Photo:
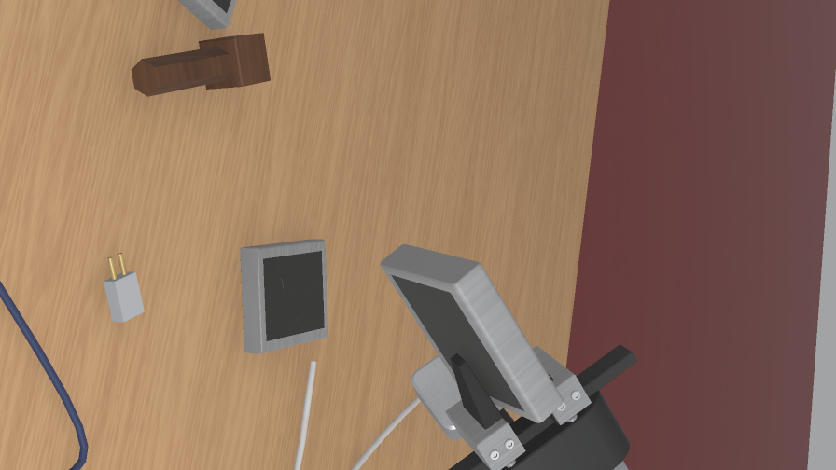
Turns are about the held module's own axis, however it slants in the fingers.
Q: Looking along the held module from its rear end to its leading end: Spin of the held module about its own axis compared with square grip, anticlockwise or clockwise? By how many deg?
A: Clockwise, 11°
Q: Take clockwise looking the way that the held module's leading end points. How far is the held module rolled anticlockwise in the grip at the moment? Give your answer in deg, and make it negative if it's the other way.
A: -11
